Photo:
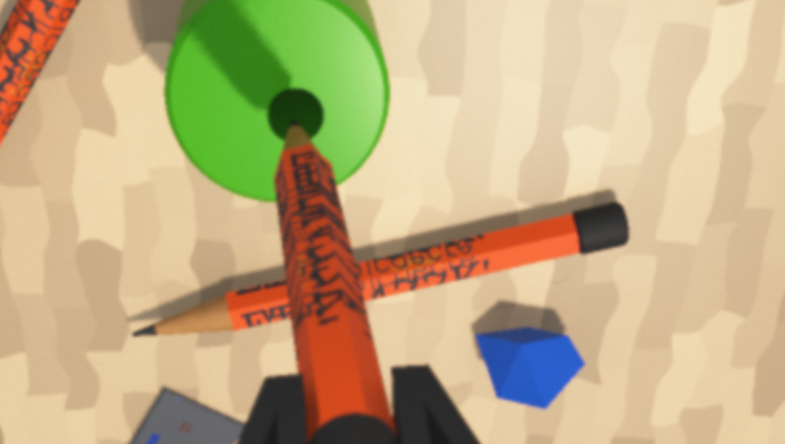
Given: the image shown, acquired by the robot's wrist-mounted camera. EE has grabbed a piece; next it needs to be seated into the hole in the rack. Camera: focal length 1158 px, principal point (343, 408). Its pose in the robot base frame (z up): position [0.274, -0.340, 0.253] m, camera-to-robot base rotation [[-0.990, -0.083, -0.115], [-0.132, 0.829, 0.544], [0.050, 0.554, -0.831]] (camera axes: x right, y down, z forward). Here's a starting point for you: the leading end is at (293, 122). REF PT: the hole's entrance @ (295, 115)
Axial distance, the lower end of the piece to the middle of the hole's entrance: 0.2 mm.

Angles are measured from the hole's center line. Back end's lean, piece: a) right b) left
a
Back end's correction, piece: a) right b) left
b
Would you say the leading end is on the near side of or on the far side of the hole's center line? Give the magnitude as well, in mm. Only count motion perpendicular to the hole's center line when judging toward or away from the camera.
far side, 1.2 mm
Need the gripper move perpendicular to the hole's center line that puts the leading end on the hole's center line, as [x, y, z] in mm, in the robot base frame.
[-0.3, -1.3, 0.0]
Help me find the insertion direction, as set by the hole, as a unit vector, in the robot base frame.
[0.00, 0.00, -1.00]
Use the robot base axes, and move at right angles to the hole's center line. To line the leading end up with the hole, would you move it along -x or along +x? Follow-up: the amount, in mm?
-x, 0.3 mm
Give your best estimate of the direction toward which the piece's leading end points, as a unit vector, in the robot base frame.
[0.05, 0.01, -1.00]
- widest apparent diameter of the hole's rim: 57 px
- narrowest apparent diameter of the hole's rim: 55 px
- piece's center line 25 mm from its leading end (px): (302, 171)
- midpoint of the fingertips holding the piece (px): (349, 414)
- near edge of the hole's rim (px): (294, 87)
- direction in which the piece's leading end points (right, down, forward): [-0.10, -0.55, 0.83]
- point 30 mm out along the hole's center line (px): (298, 175)
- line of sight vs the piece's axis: 20°
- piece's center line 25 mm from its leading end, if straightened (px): (295, 171)
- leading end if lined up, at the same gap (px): (295, 116)
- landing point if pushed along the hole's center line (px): (293, 122)
